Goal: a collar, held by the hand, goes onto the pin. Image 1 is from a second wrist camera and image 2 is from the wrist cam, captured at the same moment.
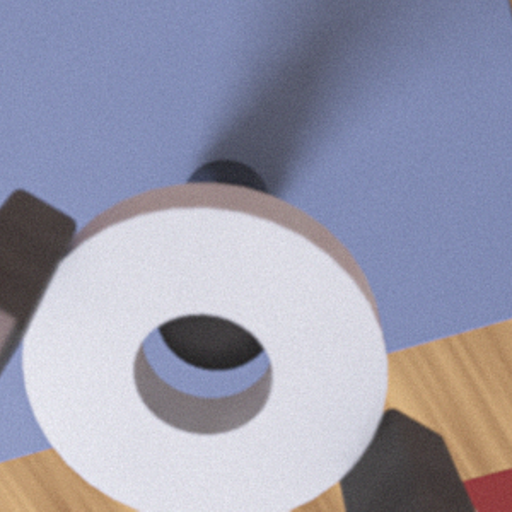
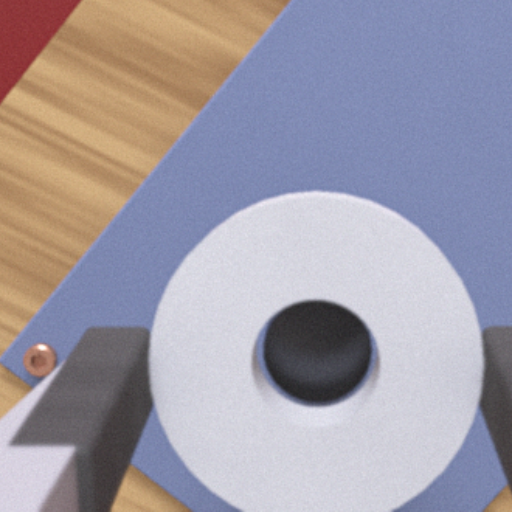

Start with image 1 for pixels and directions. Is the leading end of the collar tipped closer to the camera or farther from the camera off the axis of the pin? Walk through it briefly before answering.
If it were straight, the collar would be seen about 27° from end-on
It's seen about 32° from end-on
Its rear end leans 32 - 27 = 5° farther from the camera, so its leading end points closer to the camera
=> Closer
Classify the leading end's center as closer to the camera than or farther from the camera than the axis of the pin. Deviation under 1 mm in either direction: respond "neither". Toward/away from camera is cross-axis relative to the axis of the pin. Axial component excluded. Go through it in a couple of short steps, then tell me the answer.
Image 1: leading end at (208, 340), pin at (216, 316)
Image 2: leading end at (316, 347), pin at (317, 350)
Let g be the gap along the axis, d the offset away from image 1's camera, and s the offset to the right in image 1
s ≈ -0.7 mm
In image 1 it looks 2.6 mm out along the axis: 0.43 g + 0.9 d + 0.01 s = 2.6
In image 2 it looks -0.3 mm out along the axis: 0.35 g - 0.82 d + 0.45 s = -0.3
Solving: g = 3.2 mm, d = 1.4 mm
=> Farther
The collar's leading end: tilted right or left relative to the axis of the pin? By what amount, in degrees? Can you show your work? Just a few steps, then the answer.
Leading end at (208, 340)
10 mm back along its center line: (199, 397)
If it were straight, that would be at (203, 389)
The difference has a component of 3.4 px left
At about 10.38 px/mm, that's 3.4 / 10.38 = 0.3 mm
Its rear end leans asin(0.3 / 10) = 2° that way, so its leading end points right
=> Right, 2°
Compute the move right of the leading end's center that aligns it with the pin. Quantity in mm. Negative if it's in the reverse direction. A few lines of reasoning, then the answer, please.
Leading end at (208, 340), pin at (216, 316)
Gap along the axis ≈ 3.1 mm
Pushed straight on, it lands at (209, 327)
Its miss has a component of 6.1 px left
Scale that way ≈ 9.14 px/mm
Offset = 6.1 / 9.14 = 0.7 mm
=> 0.7
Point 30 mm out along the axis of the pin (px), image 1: (203, 485)
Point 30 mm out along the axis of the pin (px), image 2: (314, 476)
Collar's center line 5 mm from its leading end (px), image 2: (315, 359)
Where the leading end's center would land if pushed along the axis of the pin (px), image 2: (317, 338)
